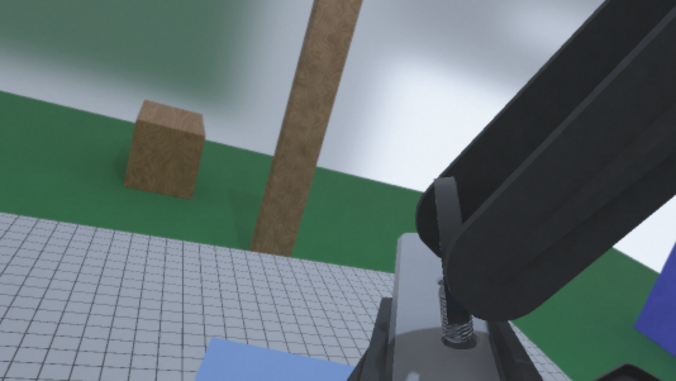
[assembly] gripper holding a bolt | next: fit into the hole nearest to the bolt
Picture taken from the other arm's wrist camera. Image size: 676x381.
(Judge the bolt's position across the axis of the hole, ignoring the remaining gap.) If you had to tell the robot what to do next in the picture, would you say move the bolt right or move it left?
I'd say move it right.
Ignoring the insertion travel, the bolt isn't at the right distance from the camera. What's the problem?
It's too far from the camera.
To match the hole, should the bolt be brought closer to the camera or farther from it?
Closer
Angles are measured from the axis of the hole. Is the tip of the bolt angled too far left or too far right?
Too far right
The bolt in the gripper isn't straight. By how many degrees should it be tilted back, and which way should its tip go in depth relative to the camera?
13°, tip toward the camera
